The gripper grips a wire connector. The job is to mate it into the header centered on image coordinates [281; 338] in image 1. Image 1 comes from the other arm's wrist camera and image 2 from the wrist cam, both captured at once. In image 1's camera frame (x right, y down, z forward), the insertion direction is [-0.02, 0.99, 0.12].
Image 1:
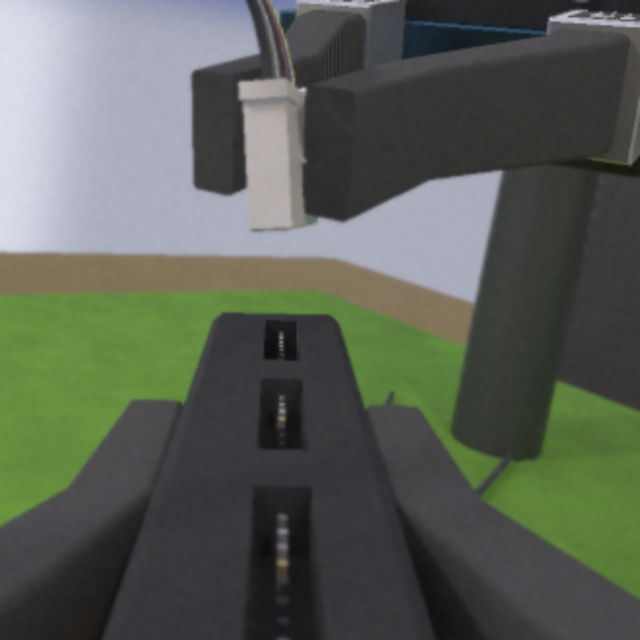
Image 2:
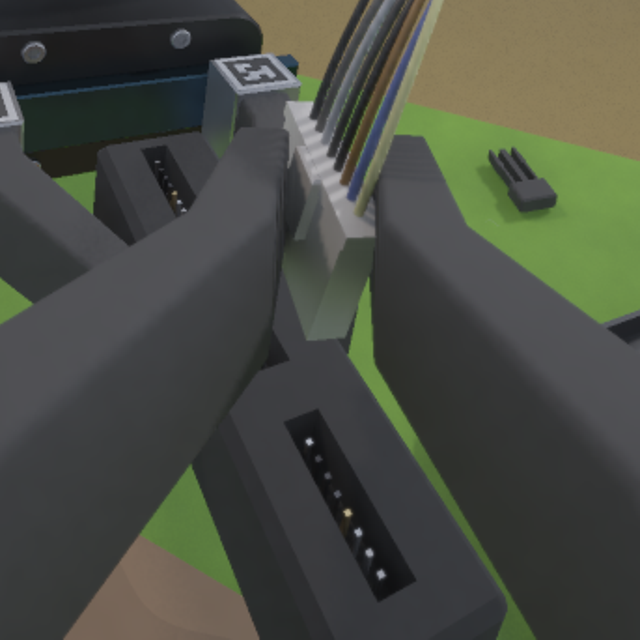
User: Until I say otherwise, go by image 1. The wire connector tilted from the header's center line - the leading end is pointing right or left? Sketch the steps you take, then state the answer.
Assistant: Leading end at (287, 227)
10 mm back along its center line: (283, 150)
If it were straight, that would be at (289, 149)
The difference has a component of 5.2 px left
At about 7.78 px/mm, that's 5.2 / 7.78 = 0.7 mm
Its back end leans asin(0.7 / 10) = 4° that way, so its leading end points right
Answer: right
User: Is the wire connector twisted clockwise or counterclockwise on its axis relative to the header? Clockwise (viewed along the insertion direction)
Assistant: clockwise
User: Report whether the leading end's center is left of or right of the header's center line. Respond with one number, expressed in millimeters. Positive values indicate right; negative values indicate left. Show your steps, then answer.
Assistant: Leading end at (287, 227), header at (281, 338)
Gap along the axis ≈ 19.7 mm
Pushed straight in, it lands at (284, 374)
Its miss has a component of 3.5 px right
Scale that way ≈ 6.96 px/mm
Offset = 3.5 / 6.96 = 0.5 mm
Answer: 0.5
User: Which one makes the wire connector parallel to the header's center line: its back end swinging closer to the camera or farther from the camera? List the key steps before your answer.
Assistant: If it were straight, the wire connector would be seen about 83° from end-on
It's seen about 88° from end-on
Its back end leans 88 - 83 = 5° farther from the camera, so its leading end points closer to the camera
Answer: closer
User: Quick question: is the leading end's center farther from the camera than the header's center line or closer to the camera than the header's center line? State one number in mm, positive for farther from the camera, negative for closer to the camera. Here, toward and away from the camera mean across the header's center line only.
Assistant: -18.2
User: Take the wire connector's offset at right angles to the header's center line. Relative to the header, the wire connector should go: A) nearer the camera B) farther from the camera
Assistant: B
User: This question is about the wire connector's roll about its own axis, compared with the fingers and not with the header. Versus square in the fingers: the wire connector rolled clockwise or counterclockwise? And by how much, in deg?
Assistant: counterclockwise, 21 deg
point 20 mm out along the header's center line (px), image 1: (284, 210)
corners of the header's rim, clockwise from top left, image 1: (265, 320), (297, 320), (300, 360), (262, 359)
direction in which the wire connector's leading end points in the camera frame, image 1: [0.05, 1.00, 0.03]
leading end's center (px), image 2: (298, 265)
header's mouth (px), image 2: (344, 494)
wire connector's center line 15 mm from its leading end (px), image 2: (329, 176)
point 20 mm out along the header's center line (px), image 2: (375, 373)
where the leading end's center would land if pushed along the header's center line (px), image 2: (277, 376)
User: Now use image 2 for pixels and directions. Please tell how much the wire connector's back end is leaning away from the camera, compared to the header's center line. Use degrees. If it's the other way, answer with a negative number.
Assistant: -2
